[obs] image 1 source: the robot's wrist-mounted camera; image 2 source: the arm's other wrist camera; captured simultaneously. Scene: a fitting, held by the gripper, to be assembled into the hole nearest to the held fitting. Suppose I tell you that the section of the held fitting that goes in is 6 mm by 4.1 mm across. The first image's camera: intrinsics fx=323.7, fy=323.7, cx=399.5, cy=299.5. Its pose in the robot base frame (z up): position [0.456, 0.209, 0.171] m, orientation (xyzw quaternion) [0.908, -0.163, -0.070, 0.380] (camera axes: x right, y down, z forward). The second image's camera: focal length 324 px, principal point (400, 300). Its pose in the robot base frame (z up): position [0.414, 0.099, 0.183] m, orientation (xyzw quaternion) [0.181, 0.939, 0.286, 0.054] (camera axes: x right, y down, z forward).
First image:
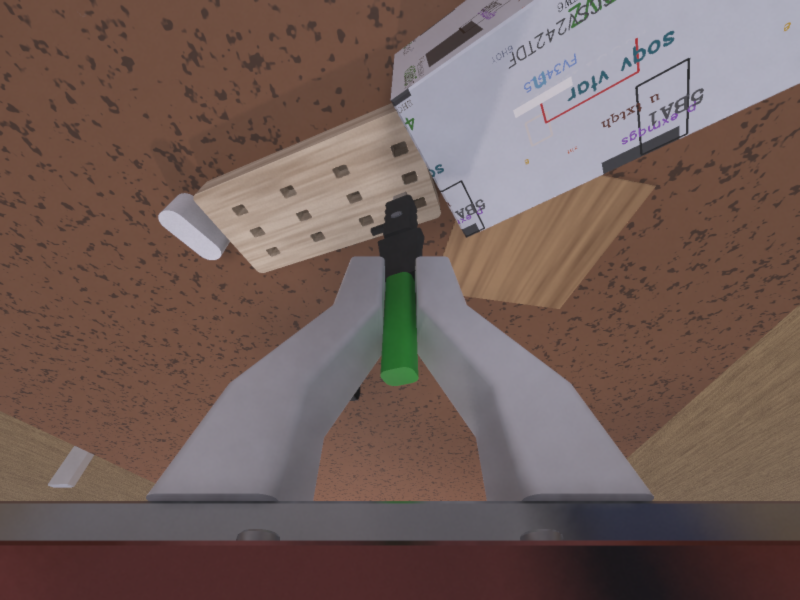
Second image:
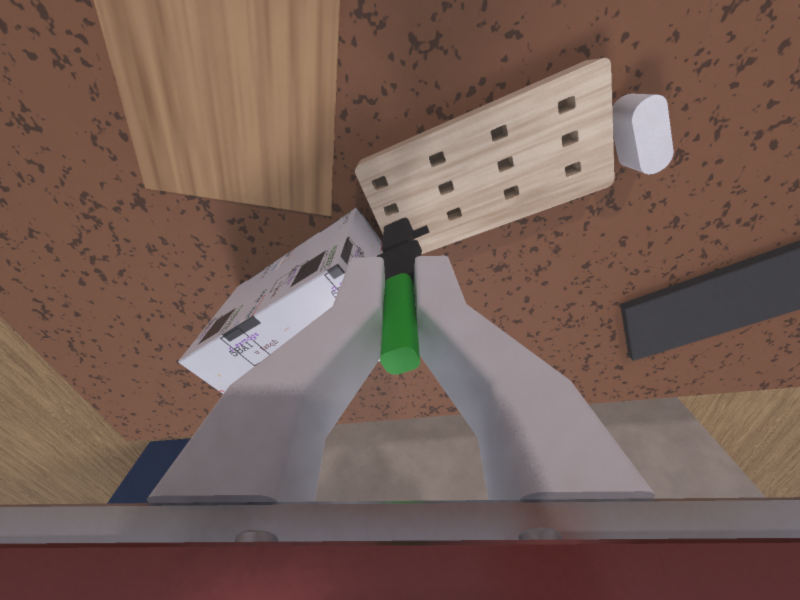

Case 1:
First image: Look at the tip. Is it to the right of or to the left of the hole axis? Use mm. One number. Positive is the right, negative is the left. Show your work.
Tip at (401, 197), hole at (409, 177)
Gap along the axis ≈ 18.9 mm
Pushed straight in, it lands at (401, 177)
Its miss has a component of 8.4 px to the left
Scale that way ≈ 2.18 px/mm
Offset = 8.4 / 2.18 = 3.9 mm
Answer: -3.9
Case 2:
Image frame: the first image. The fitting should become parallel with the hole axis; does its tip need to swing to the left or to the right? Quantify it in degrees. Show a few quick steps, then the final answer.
Tip at (401, 197)
50 mm back along its center line: (400, 277)
If it were straight, that would be at (401, 277)
The difference has a component of 0.8 px to the left
At about 3.23 px/mm, that's 0.8 / 3.23 = 0.2 mm
Its rear end leans asin(0.2 / 50) = 0° that way
Answer: 0°
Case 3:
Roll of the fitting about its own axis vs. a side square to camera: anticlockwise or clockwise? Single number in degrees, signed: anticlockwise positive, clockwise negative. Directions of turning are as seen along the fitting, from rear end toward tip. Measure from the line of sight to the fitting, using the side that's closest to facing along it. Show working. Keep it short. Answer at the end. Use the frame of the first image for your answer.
Across its tip, its midline runs from (394, 200) to (408, 195)
Square to the camera, that would run from (394, 197) to (408, 197)
So it's rolled about 23° anticlockwise
Answer: 23
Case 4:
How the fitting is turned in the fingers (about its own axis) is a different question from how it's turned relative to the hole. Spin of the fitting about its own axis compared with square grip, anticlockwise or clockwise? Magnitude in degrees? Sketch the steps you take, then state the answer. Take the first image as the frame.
Across its tip, its midline runs from (394, 200) to (408, 195)
Square in the fingers, that would run from (394, 197) to (408, 197)
So it's rolled about 22° anticlockwise
Answer: 22° anticlockwise
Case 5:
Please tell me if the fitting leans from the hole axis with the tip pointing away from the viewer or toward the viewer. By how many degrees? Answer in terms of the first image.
0°
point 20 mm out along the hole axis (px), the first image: (410, 199)
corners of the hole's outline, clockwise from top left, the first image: (401, 175), (415, 170), (418, 180), (404, 185)
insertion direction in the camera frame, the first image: [0.00, -0.71, 0.70]
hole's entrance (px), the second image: (391, 210)
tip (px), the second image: (398, 224)
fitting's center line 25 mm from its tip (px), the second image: (399, 247)
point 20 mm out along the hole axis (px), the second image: (390, 224)
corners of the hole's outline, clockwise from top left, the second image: (382, 207), (395, 202), (399, 212), (386, 217)
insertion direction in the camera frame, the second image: [0.00, -0.56, 0.83]
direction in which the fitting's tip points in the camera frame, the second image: [-0.01, -0.55, 0.83]
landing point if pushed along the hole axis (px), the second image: (398, 210)
